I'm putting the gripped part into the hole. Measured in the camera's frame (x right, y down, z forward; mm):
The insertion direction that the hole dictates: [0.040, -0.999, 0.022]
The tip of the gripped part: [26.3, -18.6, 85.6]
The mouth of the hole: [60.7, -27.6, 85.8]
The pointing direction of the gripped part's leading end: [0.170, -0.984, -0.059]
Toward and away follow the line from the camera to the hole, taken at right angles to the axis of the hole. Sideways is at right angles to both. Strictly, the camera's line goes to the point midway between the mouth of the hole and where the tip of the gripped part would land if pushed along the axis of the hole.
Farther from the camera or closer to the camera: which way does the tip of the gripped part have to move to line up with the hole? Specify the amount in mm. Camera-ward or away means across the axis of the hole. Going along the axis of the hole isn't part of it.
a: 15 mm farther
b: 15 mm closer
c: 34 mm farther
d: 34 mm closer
a
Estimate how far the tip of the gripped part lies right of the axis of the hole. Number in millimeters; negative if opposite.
-30
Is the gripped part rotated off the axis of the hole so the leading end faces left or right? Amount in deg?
right, 9°
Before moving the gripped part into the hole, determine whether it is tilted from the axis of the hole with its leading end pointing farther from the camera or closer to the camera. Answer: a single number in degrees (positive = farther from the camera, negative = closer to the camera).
-1
